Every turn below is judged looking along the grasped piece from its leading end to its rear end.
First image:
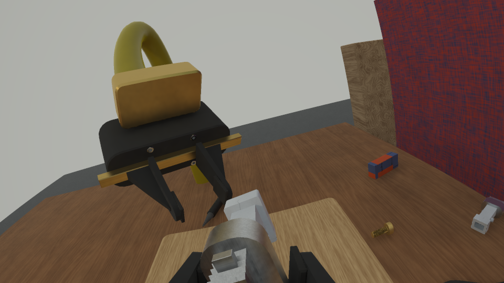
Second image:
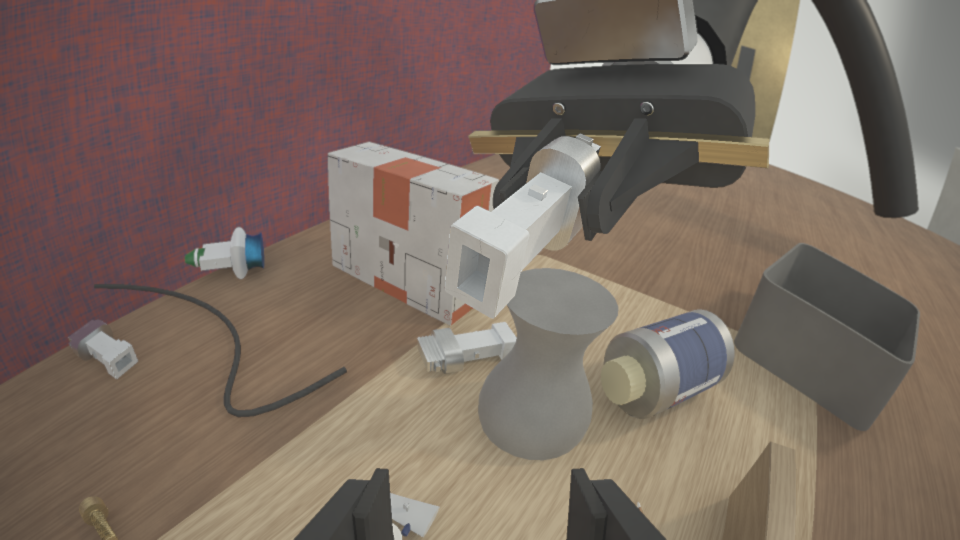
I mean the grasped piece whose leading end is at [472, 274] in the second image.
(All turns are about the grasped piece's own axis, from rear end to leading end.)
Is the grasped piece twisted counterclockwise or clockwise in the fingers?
clockwise

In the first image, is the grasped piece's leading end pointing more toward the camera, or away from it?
away

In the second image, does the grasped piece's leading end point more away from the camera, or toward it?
toward
